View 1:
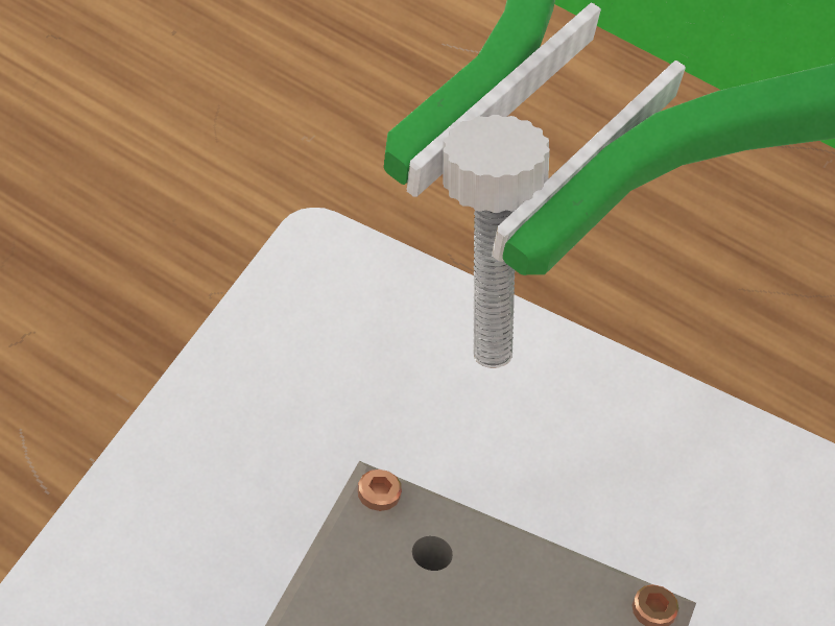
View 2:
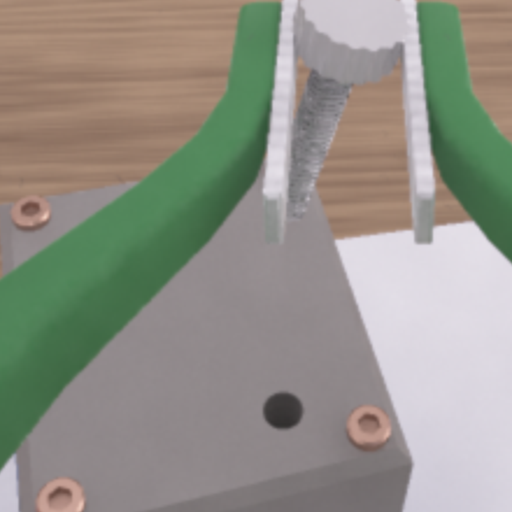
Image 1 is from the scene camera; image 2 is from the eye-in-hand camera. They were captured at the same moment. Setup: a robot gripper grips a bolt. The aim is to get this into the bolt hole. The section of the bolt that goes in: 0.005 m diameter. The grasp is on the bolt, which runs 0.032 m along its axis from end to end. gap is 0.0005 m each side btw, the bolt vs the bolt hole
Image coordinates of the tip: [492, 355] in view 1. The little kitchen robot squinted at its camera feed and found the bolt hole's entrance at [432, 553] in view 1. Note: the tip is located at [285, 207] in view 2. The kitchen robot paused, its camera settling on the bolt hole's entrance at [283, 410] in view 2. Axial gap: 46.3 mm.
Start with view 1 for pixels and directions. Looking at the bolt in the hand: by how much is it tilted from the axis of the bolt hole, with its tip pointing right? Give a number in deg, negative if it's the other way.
9.8
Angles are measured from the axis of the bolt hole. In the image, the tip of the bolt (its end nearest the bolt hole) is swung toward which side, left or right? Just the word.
right
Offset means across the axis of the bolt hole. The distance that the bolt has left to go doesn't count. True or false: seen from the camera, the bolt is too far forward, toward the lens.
True
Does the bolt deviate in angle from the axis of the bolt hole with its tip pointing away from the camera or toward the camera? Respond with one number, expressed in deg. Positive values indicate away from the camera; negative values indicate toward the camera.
-4.7
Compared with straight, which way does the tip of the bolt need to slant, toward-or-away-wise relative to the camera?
Away from the camera
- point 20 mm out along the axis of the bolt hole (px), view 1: [452, 472]
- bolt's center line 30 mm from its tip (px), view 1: [495, 161]
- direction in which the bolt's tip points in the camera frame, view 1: [0.02, 0.75, 0.66]
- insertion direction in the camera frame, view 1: [-0.13, 0.66, 0.74]
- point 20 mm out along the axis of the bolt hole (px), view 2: [289, 332]
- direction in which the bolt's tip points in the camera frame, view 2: [-0.26, 0.75, 0.61]
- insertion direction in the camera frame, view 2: [-0.08, 0.77, 0.63]
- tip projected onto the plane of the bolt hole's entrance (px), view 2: [272, 410]
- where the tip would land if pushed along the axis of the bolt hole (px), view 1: [441, 559]
